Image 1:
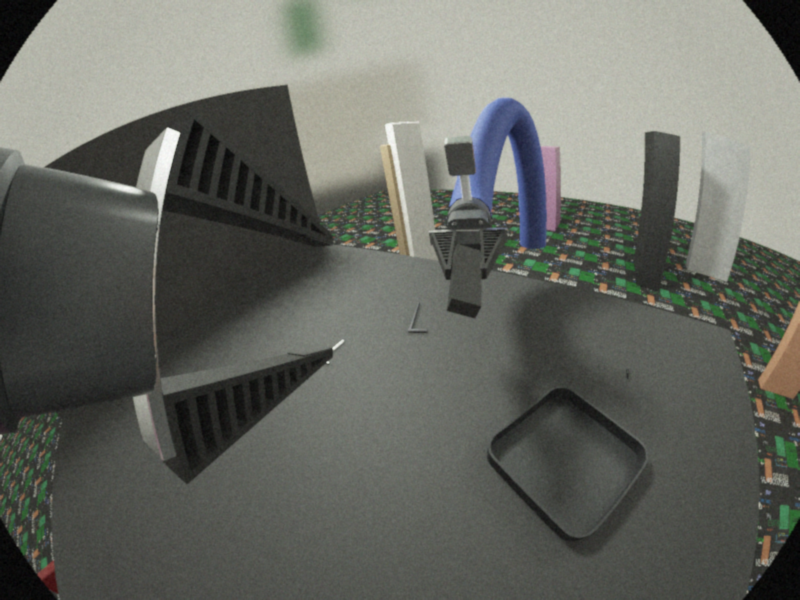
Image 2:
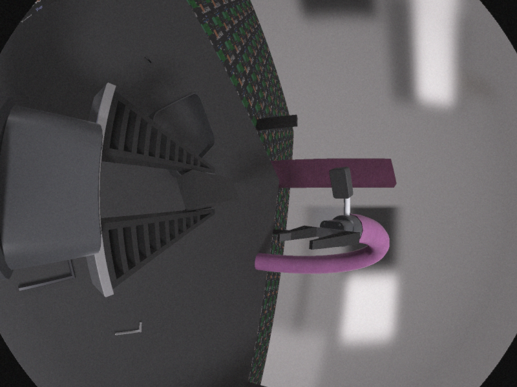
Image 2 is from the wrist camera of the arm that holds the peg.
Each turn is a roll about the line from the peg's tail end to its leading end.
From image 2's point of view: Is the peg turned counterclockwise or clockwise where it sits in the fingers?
counterclockwise

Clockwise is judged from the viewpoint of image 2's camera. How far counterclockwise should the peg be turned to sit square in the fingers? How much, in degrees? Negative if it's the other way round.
-21

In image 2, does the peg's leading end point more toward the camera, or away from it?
away

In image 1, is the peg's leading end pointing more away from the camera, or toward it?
toward

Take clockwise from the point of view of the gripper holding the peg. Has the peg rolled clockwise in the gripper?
no
